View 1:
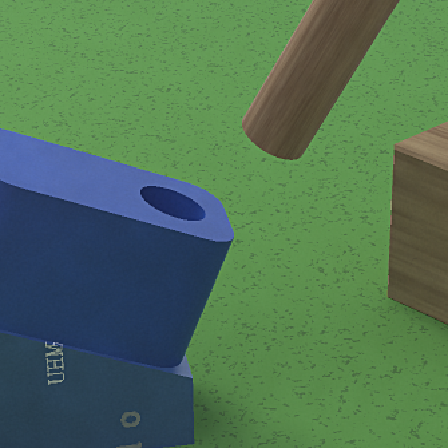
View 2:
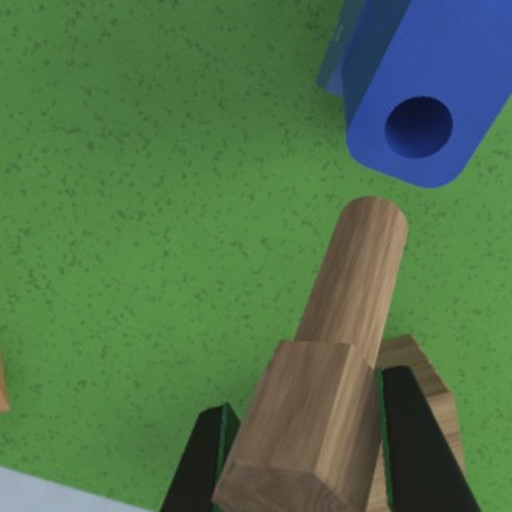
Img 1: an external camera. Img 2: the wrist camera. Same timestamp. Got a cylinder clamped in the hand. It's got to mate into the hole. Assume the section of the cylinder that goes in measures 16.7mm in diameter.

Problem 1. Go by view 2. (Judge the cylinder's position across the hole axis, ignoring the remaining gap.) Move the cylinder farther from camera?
No
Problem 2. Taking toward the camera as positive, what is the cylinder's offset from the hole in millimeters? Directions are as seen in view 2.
-7.7 mm
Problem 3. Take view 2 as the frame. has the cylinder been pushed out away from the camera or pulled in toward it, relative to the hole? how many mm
pushed out away from the camera, 7.7 mm
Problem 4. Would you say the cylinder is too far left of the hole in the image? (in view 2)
Yes
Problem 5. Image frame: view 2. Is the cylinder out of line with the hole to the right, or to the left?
left
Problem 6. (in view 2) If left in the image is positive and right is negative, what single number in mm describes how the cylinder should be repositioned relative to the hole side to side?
-14.4 mm
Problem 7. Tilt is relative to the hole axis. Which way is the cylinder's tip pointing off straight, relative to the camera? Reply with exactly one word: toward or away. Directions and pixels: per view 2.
away
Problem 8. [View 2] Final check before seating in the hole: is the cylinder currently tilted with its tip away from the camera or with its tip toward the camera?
It is tilted with its tip 5° away from the camera.
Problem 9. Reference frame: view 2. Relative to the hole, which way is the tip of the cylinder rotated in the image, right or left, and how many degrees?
Right, 13 degrees
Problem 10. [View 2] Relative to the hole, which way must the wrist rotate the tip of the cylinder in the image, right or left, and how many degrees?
Left, 13 degrees
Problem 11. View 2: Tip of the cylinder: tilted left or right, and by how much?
Right by 13°
